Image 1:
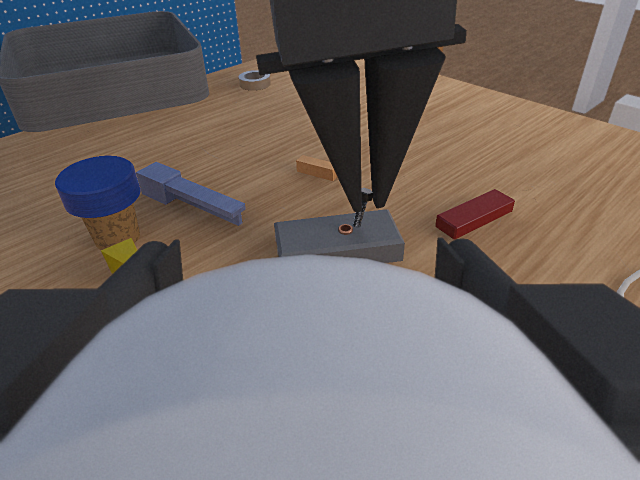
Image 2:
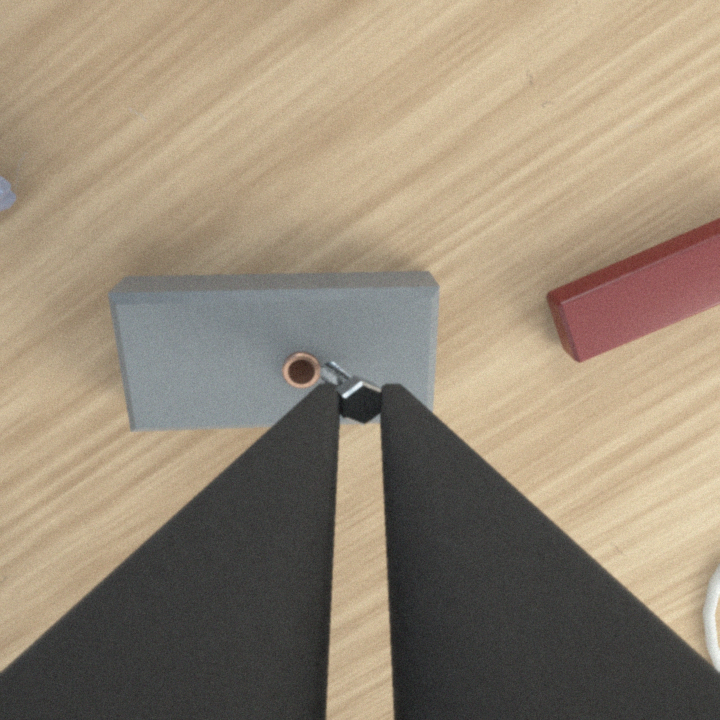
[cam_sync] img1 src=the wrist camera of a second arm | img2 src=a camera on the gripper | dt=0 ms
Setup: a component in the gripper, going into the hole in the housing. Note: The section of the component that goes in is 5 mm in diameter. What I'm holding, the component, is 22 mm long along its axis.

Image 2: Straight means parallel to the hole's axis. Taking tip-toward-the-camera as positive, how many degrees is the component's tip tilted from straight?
-7.2 degrees
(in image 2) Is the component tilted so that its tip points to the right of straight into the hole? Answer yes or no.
no
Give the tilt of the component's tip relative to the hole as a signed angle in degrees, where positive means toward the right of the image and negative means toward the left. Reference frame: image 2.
-14.8°
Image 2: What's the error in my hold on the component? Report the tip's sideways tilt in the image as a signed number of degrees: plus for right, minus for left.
-14.8°
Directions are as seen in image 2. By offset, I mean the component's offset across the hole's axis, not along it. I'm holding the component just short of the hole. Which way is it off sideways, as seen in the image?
Right.
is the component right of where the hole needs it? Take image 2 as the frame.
yes
